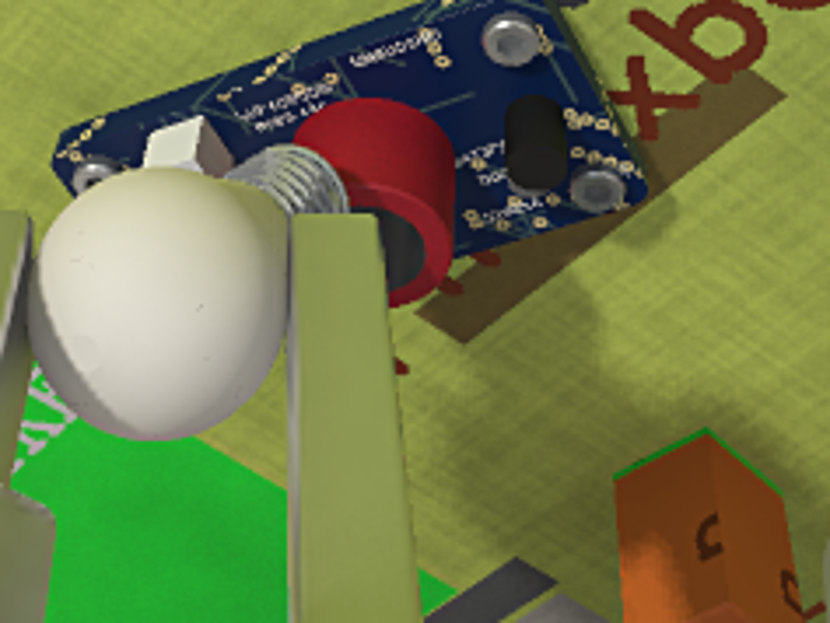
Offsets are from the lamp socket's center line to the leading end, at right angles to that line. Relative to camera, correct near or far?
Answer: Far
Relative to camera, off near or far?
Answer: Near
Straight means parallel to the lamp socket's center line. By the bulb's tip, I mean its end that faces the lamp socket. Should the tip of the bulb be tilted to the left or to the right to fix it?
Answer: The tip should be tilted to the left.
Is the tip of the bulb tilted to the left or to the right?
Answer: The tip is tilted to the right.
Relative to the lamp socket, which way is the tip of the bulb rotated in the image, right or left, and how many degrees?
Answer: Right, 24 degrees
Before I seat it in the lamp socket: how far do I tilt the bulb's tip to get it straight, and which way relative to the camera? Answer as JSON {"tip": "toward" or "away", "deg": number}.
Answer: {"tip": "toward", "deg": 22}
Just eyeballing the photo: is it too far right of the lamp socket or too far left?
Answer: It's too far left.
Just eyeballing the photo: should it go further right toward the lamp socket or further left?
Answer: It should go further right.
